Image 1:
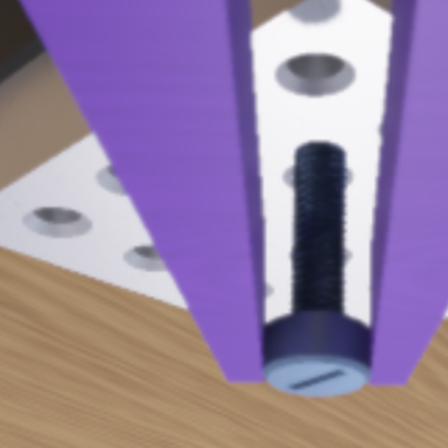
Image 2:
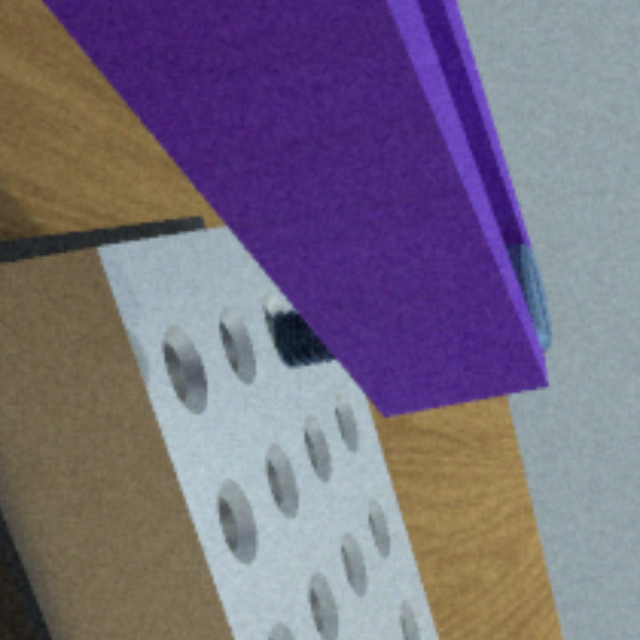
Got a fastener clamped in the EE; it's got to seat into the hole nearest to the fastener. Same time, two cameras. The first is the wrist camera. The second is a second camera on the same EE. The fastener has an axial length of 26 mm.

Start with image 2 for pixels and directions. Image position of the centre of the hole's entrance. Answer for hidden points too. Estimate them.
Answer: (186, 369)
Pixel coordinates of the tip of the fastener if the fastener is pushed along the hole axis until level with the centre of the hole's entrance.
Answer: (181, 360)
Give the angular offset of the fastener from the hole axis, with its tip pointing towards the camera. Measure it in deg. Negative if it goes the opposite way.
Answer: -1
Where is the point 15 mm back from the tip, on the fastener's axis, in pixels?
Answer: (435, 315)
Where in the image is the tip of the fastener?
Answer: (282, 340)
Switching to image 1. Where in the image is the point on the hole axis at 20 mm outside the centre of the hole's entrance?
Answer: (319, 245)
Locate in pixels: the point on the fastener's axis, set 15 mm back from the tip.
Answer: (318, 283)
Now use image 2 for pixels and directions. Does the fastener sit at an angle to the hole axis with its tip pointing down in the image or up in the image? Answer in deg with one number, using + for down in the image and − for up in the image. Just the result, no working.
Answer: -2
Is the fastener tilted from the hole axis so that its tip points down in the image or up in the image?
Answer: up
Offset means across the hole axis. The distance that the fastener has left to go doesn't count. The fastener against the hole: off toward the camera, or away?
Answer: toward the camera
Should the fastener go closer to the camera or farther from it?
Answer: Farther
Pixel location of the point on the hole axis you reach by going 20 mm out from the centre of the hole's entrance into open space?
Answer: (391, 329)
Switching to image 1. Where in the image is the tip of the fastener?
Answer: (320, 152)
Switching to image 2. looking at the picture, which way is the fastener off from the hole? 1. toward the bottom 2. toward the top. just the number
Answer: 2
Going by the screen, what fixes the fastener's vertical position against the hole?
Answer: Bring it lower
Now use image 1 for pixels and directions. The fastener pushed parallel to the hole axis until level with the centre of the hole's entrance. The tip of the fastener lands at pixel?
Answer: (318, 69)
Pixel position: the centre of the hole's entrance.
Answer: (315, 75)
